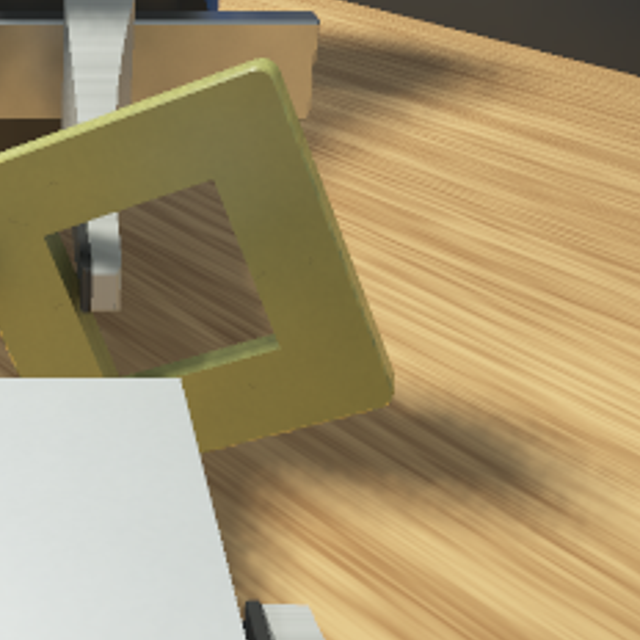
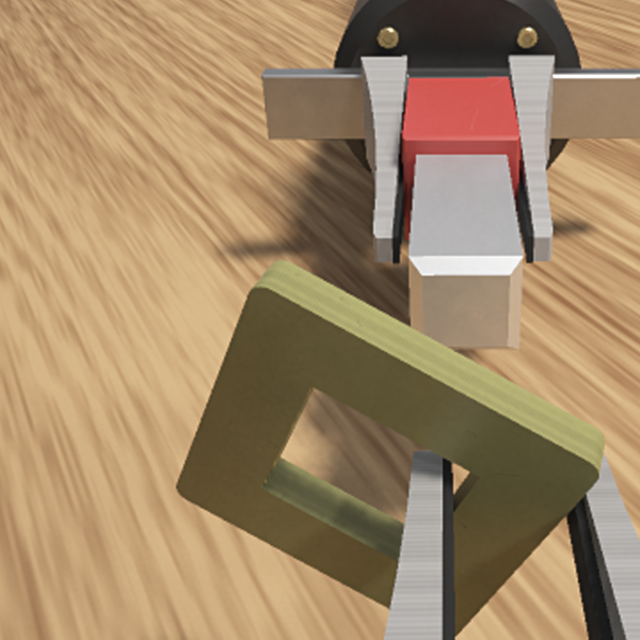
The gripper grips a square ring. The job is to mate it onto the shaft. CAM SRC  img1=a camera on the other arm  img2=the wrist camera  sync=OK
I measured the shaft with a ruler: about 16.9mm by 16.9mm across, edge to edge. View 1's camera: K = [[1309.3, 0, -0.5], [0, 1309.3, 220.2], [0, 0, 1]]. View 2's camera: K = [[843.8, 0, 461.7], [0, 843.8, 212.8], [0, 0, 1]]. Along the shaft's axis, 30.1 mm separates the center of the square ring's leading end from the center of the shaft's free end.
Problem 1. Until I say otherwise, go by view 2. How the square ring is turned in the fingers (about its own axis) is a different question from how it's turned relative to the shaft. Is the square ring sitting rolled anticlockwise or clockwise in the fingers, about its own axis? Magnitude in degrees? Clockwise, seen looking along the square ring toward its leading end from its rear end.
clockwise, 24 degrees
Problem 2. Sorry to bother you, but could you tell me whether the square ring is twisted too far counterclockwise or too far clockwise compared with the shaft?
Clockwise
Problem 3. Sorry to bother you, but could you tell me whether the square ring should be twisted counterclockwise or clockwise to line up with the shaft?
Counterclockwise
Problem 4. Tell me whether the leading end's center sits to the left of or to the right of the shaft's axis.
left
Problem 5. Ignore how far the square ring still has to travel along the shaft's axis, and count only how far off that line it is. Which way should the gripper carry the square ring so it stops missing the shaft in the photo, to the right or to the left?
It should carry it to the right.
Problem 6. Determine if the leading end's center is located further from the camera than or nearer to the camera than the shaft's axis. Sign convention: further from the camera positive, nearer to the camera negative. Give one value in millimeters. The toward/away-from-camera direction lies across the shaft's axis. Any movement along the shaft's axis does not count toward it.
0
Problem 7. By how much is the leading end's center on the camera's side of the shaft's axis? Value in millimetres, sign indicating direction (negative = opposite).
0
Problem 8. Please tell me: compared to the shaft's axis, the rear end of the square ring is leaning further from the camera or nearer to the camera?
further
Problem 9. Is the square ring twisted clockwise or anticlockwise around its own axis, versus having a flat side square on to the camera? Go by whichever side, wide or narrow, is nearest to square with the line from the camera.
clockwise
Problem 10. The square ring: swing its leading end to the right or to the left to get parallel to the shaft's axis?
left
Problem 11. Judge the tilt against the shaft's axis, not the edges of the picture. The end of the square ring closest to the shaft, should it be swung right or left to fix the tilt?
It should be swung left.
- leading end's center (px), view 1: (160, 291)
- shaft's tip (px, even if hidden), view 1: (77, 449)
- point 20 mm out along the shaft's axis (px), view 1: (66, 342)
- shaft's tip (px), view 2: (465, 311)
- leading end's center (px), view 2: (379, 450)
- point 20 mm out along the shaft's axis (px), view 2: (469, 399)
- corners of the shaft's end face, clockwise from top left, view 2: (421, 275), (510, 274), (507, 346), (423, 347)
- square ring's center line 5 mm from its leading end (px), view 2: (364, 483)
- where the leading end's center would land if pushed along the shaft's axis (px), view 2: (393, 307)
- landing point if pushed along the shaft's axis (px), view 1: (198, 440)
